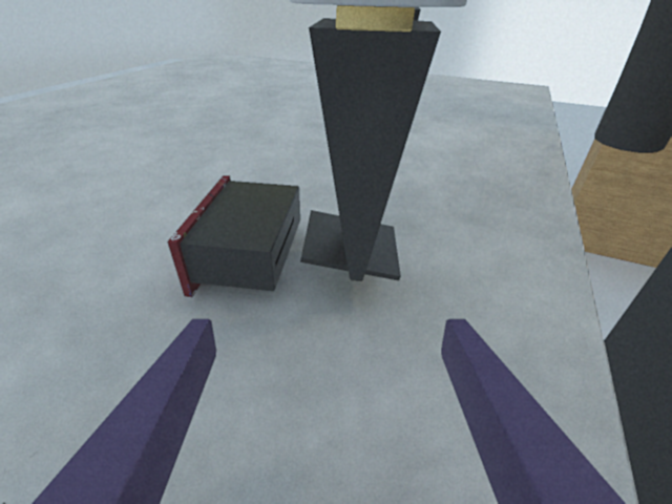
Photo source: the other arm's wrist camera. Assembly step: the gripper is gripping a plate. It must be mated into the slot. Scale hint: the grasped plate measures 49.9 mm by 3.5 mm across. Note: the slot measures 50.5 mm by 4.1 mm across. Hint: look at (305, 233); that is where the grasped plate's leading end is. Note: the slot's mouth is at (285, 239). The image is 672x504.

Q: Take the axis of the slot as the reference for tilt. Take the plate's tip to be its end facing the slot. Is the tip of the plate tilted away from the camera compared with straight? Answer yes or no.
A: no
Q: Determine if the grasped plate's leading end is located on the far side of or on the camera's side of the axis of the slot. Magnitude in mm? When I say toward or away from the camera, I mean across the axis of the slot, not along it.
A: Unclear from this view: probably between 11.0 mm to the camera's side and 2.0 mm to the far side. I'd look again from closer, or from another side.
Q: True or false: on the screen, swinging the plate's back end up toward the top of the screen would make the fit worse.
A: False
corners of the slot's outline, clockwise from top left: (293, 215), (294, 220), (275, 267), (275, 262)
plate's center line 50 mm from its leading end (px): (386, 249)
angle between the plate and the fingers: 100.3 degrees
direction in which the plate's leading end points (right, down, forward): [-0.98, -0.19, -0.06]
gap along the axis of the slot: 13.9 mm
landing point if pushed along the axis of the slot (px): (283, 231)
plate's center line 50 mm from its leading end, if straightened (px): (389, 241)
